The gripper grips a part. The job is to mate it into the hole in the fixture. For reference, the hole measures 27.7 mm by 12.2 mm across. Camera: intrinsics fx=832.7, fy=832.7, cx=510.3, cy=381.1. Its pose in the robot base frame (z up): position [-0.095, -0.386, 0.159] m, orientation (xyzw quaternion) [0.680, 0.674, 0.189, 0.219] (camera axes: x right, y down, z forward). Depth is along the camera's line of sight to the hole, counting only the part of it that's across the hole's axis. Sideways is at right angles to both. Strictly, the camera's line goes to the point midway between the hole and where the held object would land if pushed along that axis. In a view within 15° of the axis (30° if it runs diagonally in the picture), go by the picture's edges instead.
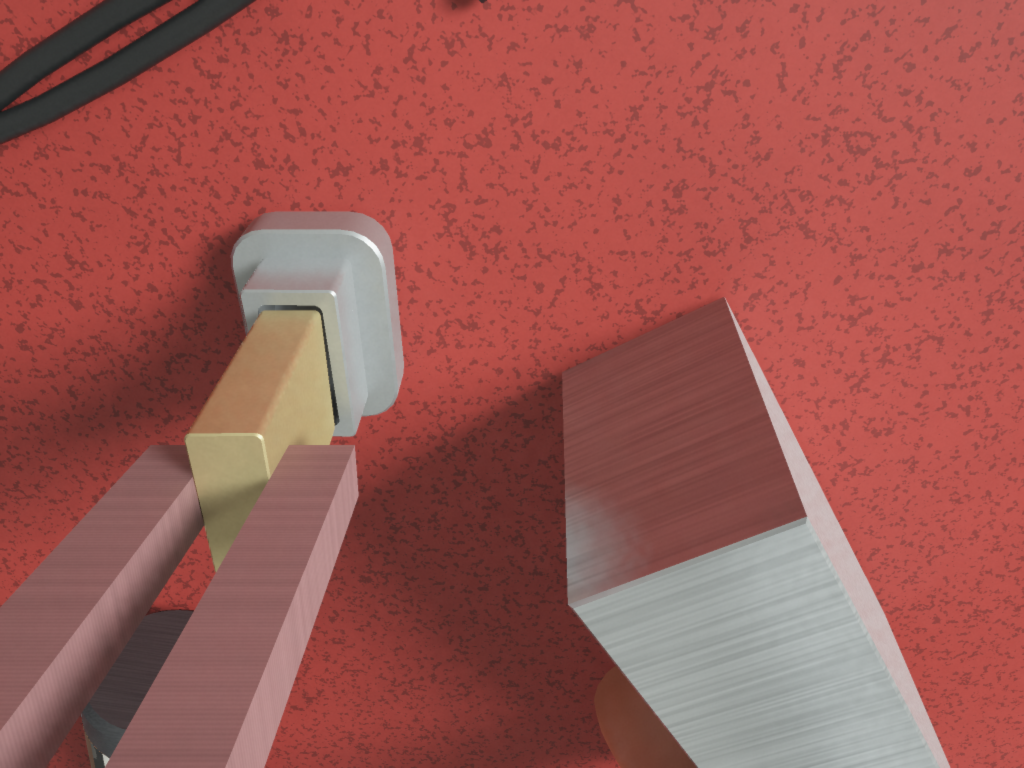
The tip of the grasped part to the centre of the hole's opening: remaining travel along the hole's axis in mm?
1 mm
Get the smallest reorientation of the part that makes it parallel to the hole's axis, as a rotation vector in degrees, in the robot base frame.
[3, 4, 0]
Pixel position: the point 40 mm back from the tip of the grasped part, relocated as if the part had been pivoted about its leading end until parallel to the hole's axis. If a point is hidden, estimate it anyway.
(233, 515)
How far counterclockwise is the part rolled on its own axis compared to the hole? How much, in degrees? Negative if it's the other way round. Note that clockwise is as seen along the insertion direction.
0
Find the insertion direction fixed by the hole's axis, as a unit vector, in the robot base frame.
[0.00, 0.00, -1.00]
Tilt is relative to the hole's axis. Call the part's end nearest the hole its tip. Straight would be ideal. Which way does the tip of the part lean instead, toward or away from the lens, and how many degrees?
Away from the lens, 5°
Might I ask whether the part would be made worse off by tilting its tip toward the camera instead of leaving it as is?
No
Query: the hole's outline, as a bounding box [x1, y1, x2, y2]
[256, 304, 340, 426]
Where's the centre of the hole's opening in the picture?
(300, 368)
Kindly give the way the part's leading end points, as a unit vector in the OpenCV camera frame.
[-0.01, -0.49, 0.87]
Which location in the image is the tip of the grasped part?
(298, 373)
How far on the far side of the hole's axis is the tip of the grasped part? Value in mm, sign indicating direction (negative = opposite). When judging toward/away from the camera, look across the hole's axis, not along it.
0
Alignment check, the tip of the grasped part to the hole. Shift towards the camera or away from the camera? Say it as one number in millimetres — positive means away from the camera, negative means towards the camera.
0
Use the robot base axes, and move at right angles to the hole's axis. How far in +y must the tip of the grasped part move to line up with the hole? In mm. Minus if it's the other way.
0
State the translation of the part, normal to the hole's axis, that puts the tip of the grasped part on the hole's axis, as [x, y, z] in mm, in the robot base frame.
[-0.3, 0.0, 0.0]
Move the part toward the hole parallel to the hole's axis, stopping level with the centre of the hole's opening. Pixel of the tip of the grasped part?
(300, 369)
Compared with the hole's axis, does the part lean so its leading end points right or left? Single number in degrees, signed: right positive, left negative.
0
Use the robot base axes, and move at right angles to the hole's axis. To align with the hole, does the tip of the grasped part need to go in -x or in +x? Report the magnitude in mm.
0 mm
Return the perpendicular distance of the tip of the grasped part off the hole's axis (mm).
0 mm
